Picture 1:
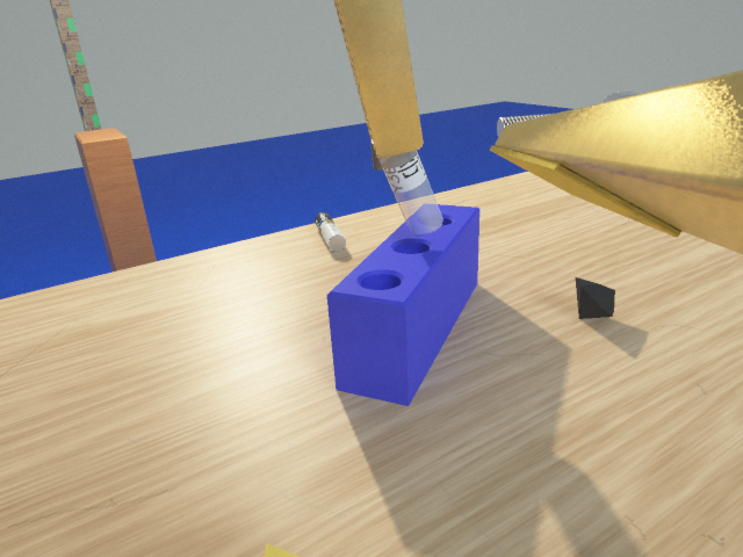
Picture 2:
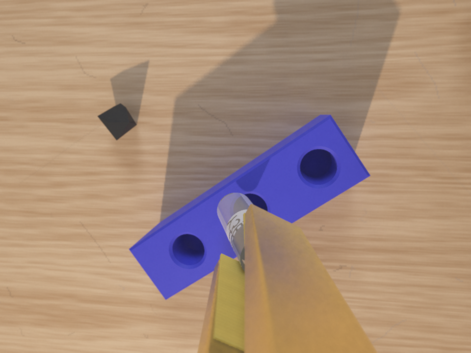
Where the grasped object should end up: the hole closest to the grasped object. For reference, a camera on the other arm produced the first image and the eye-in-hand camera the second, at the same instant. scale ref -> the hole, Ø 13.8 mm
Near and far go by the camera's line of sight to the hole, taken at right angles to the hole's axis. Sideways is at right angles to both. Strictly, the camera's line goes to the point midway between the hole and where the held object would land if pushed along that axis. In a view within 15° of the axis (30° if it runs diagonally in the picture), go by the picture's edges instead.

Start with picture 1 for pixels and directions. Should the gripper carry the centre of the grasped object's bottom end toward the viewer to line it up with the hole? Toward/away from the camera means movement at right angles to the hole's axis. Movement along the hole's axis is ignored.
Yes

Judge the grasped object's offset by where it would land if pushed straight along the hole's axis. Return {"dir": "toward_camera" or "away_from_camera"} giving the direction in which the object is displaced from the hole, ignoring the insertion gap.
{"dir": "away_from_camera"}

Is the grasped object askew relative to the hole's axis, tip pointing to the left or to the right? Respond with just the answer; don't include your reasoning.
Right

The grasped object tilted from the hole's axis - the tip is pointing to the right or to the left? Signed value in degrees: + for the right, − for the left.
19

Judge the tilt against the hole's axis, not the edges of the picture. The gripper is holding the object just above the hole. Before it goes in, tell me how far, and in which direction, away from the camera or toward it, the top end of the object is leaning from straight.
8 degrees, toward the camera
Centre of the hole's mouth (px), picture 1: (411, 245)
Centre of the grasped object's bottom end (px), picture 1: (427, 226)
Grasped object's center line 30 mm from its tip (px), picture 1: (398, 156)
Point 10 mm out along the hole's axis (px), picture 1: (411, 221)
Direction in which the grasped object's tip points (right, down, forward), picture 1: [0.39, 0.78, 0.49]
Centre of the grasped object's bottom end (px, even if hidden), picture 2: (234, 208)
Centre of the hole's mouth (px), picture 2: (250, 211)
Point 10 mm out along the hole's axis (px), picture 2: (247, 218)
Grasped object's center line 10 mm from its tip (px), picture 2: (240, 218)
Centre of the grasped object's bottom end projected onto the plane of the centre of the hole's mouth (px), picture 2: (236, 203)
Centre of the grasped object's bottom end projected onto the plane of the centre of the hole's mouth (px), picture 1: (427, 244)
